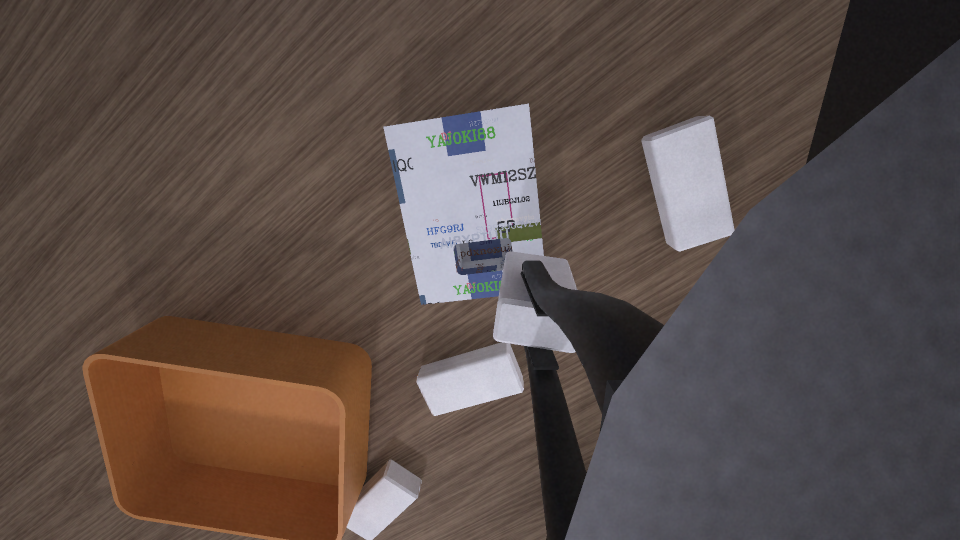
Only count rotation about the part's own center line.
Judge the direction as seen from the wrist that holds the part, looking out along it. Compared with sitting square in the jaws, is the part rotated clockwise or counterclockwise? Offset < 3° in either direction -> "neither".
clockwise
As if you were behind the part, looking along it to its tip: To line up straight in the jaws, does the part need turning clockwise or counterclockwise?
counterclockwise
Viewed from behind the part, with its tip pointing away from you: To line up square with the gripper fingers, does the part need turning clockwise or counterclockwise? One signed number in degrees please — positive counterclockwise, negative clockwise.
6
